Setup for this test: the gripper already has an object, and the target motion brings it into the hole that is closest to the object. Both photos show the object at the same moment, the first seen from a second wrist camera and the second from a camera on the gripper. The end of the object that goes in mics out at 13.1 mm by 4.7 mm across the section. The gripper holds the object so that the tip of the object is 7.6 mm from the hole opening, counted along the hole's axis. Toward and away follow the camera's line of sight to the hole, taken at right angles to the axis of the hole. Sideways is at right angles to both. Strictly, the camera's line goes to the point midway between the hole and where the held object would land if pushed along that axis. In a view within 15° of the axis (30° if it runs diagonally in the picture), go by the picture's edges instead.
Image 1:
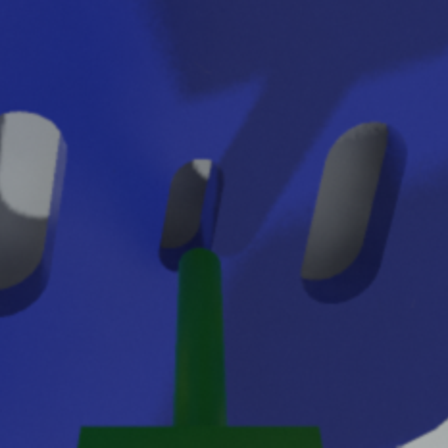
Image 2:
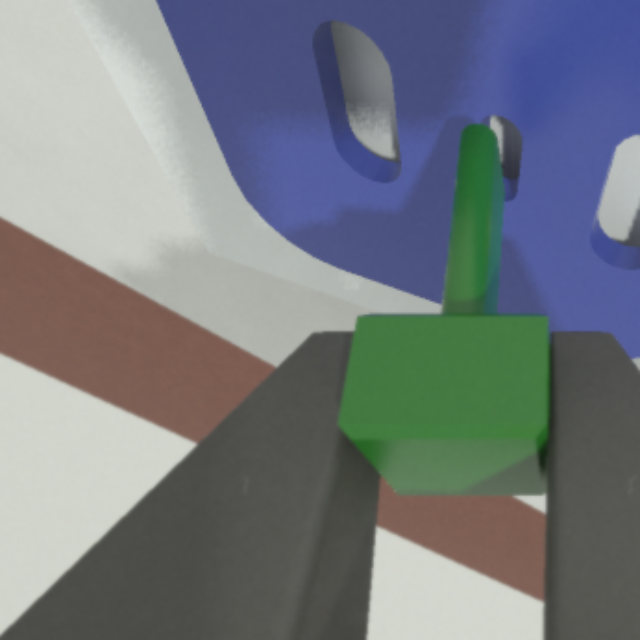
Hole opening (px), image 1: [191, 217]
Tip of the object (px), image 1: [199, 299]
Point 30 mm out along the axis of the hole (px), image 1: [287, 401]
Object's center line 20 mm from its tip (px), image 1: [199, 431]
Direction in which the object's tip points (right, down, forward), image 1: [0.00, -0.27, 0.96]
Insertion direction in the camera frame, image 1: [-0.29, -0.31, 0.91]
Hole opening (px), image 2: [498, 161]
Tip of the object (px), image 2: [483, 165]
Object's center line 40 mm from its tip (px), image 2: [460, 449]
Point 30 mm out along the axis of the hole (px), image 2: [415, 321]
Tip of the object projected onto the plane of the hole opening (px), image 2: [503, 129]
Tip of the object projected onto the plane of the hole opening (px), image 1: [181, 259]
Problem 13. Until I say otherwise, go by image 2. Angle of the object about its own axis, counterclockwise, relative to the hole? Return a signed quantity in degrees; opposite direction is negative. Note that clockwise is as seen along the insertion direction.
9
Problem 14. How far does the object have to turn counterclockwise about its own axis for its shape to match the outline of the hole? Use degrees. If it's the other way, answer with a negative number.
-9
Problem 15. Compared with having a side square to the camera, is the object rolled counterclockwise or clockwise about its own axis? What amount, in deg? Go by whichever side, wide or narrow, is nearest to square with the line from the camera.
Counterclockwise, 11°
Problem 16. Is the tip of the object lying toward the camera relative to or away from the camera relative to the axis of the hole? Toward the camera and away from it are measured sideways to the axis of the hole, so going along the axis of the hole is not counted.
Toward
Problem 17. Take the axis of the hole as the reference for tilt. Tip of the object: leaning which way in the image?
Left
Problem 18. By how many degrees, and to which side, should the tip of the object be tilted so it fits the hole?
16° to the right
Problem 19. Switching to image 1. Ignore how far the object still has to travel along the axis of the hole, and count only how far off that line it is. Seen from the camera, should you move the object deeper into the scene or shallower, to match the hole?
Shallower
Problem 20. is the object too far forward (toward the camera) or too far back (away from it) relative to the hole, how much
too far back, 4.6 mm
